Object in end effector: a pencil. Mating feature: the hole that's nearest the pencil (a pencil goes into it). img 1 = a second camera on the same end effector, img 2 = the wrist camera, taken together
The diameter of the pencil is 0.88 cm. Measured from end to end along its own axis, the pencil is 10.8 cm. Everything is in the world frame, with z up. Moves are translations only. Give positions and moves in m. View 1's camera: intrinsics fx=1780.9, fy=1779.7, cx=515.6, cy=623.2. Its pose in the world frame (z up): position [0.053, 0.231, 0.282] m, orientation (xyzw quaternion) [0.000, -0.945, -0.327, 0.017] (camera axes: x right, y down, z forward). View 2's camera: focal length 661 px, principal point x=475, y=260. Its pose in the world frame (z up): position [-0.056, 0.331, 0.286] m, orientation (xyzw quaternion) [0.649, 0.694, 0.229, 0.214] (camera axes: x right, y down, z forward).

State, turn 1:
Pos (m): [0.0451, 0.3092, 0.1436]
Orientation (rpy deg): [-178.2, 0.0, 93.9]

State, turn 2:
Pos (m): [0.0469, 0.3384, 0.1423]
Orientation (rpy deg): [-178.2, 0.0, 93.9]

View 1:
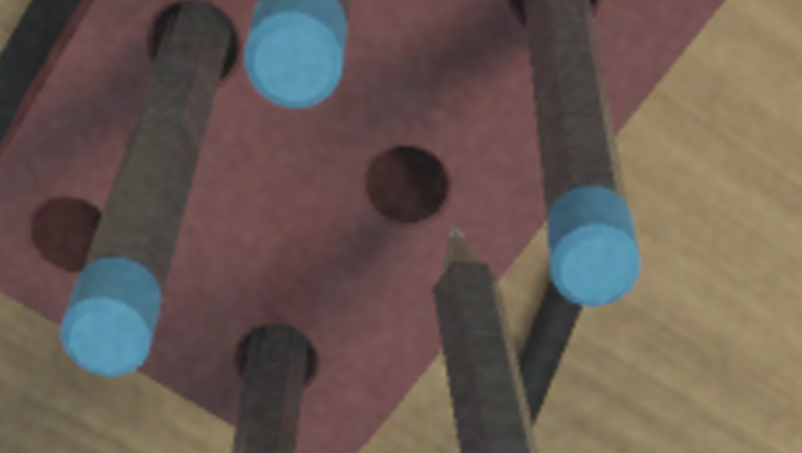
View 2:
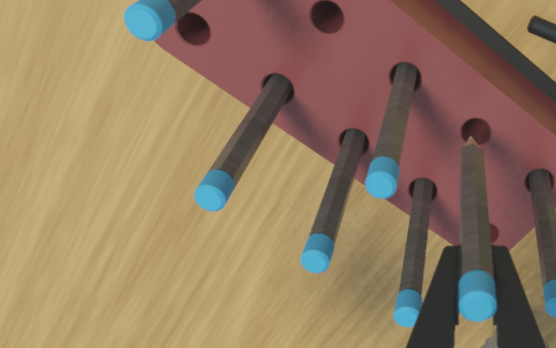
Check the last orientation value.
[-178.2, 0.0, 93.9]

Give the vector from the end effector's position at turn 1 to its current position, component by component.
[0.0018, 0.0292, -0.0013]

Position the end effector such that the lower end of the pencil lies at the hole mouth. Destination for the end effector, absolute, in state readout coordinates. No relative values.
[0.0537, 0.3407, 0.1239]
